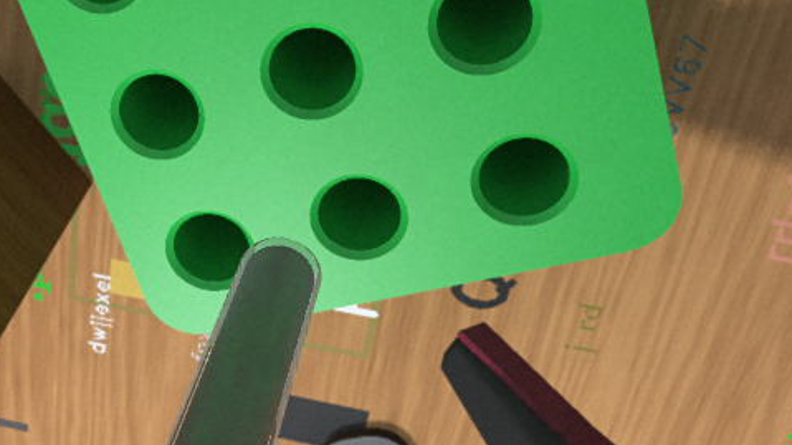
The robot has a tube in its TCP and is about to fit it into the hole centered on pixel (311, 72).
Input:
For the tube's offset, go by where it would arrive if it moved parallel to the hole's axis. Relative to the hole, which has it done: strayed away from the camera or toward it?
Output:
away

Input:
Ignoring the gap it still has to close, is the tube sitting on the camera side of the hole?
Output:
No

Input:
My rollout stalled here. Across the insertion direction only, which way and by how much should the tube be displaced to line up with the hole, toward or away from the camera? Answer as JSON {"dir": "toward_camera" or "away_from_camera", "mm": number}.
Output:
{"dir": "toward_camera", "mm": 11.8}

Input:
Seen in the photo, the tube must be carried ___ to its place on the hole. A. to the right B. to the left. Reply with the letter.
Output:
B

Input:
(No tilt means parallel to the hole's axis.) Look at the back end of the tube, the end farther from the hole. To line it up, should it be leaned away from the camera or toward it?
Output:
Away
